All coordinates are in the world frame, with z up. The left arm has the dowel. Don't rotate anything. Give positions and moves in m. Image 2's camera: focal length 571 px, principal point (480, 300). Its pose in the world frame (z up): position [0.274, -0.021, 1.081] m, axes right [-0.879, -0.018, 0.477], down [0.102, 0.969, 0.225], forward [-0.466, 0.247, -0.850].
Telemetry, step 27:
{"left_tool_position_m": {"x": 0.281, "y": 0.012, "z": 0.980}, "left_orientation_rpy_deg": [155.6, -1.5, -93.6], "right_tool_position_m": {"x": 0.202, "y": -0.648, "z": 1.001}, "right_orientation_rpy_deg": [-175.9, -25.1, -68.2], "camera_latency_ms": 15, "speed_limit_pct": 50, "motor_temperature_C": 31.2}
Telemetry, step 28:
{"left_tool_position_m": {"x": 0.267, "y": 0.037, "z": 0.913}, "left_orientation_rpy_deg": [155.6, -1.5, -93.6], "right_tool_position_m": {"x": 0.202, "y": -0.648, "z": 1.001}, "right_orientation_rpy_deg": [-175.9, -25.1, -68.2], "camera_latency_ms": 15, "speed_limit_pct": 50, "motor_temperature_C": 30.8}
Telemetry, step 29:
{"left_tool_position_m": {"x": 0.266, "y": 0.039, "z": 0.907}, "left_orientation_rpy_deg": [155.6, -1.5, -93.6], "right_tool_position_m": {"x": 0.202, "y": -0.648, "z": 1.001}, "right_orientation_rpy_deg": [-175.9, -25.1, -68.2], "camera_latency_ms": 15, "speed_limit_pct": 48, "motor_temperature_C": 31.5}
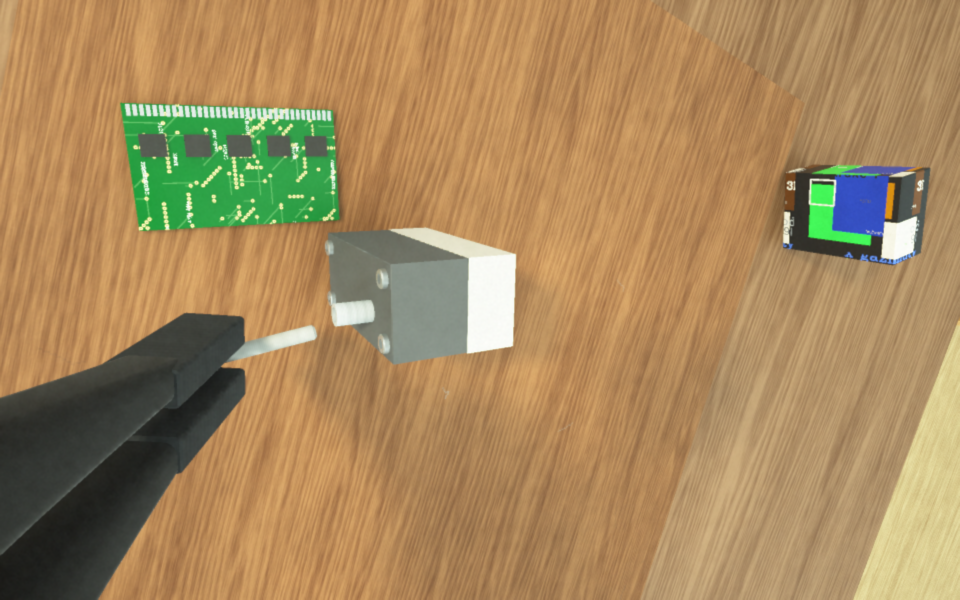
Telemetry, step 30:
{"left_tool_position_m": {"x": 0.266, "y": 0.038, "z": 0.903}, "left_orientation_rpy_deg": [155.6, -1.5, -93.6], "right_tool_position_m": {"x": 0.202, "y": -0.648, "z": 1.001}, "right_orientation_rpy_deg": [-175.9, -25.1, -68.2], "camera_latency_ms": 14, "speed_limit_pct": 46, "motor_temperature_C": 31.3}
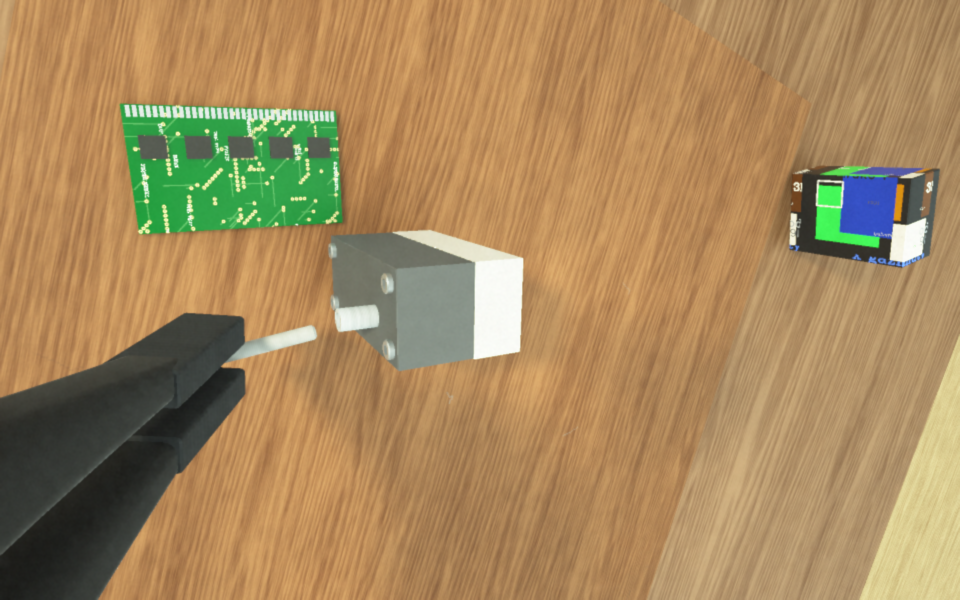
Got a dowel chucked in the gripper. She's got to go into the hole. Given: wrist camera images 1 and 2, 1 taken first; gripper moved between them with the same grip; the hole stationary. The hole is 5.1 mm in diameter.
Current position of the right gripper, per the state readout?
{"x": 0.202, "y": -0.648, "z": 1.001}
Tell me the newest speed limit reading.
46%
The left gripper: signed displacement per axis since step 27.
{"x": -0.015, "y": 0.026, "z": -0.077}
